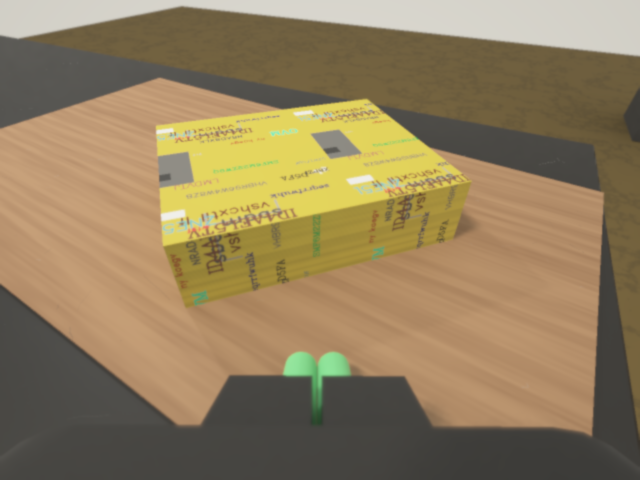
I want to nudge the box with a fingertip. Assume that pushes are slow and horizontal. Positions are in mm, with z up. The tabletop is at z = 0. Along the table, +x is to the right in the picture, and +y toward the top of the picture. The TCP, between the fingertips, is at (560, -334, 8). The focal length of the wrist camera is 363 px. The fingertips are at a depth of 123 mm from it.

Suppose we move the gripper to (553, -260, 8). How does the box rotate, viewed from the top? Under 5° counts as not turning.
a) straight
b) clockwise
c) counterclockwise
a
